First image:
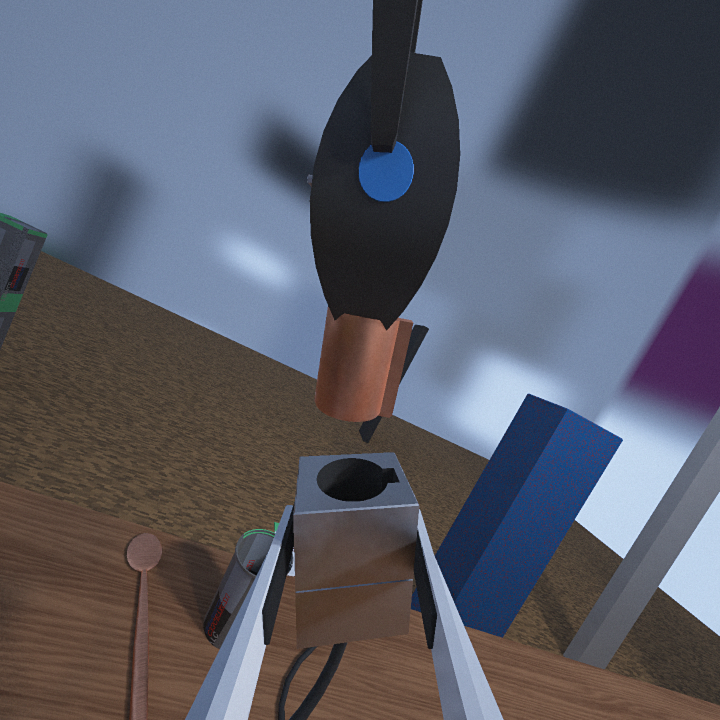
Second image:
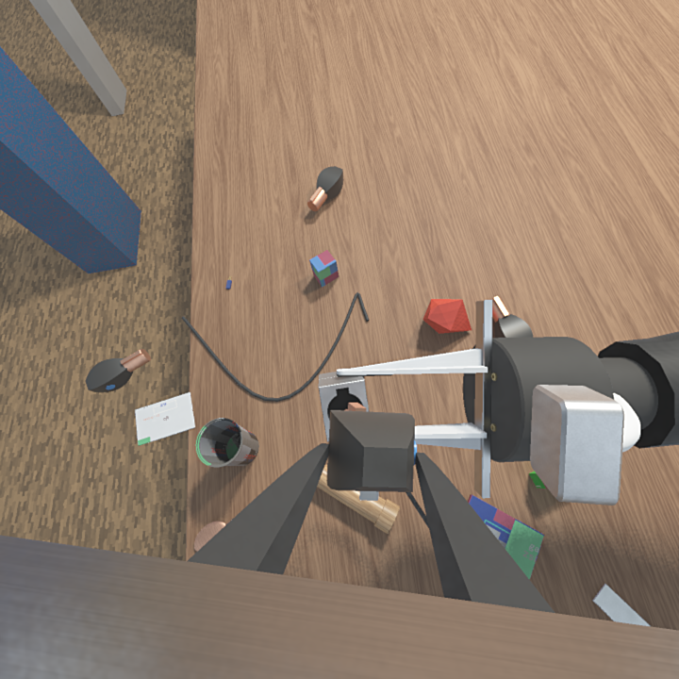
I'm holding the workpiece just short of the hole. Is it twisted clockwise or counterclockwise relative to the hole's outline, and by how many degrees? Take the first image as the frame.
Clockwise, 12 degrees.

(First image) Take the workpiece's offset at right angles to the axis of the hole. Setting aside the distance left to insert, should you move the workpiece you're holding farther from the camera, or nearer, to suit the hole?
Farther

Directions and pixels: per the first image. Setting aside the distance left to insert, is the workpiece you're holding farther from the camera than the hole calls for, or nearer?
Nearer

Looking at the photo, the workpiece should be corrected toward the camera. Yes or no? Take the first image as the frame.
No

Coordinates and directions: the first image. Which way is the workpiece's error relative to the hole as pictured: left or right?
Left

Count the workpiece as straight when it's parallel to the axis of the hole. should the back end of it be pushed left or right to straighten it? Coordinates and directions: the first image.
left

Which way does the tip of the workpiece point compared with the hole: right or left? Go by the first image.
Left

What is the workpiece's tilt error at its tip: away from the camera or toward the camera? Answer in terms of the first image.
The tip is off by 3° away from the camera.
